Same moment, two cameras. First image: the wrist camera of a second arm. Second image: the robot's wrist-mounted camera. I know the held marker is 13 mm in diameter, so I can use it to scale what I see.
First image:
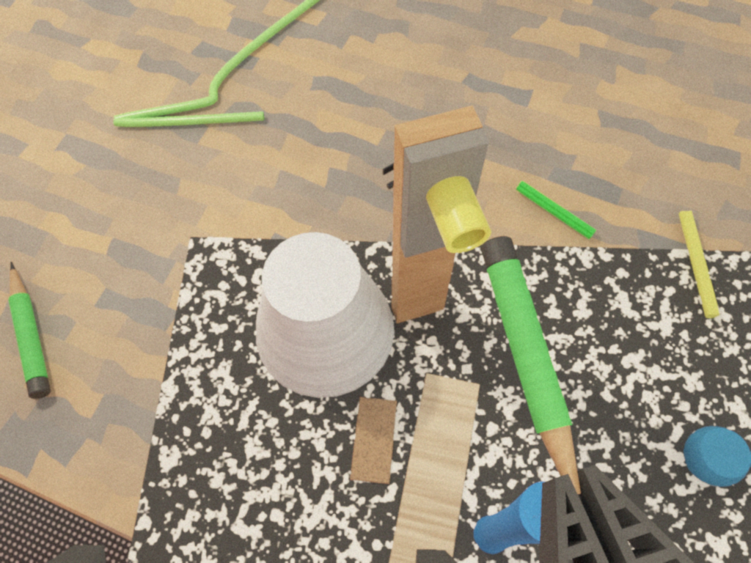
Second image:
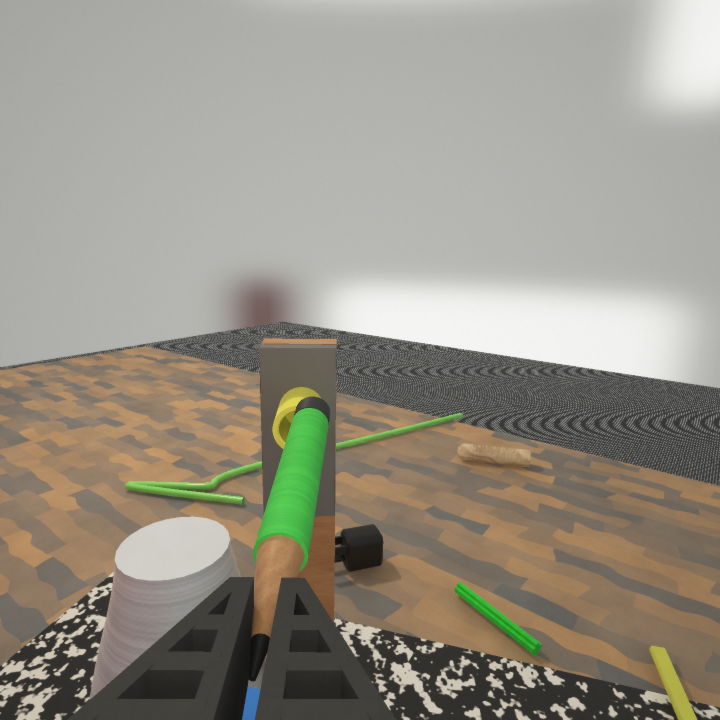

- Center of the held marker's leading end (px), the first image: (495, 241)
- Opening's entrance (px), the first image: (468, 240)
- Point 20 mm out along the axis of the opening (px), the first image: (486, 280)
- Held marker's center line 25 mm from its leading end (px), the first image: (513, 300)
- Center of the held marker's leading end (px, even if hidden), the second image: (313, 411)
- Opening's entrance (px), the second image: (297, 429)
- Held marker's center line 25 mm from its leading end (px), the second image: (305, 445)
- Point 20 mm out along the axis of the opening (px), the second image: (294, 450)
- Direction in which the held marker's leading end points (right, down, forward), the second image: [0.02, -0.35, 0.93]
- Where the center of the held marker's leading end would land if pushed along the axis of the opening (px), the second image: (314, 403)
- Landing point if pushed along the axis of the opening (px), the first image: (486, 222)

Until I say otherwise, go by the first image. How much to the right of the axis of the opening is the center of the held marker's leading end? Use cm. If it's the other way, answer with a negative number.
+0.96

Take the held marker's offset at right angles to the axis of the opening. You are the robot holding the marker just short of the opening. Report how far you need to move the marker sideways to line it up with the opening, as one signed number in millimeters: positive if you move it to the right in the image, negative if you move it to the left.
-9.6 mm

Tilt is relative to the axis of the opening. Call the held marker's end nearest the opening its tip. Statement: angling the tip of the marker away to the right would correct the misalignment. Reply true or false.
false

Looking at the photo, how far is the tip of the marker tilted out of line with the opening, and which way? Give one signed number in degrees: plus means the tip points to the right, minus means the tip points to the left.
6°

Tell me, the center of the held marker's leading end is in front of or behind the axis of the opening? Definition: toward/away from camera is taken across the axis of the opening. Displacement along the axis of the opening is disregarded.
In front

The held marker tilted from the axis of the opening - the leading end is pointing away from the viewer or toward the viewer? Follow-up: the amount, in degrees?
6° toward

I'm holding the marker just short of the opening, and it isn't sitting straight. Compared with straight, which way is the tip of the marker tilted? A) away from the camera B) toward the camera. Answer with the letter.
B
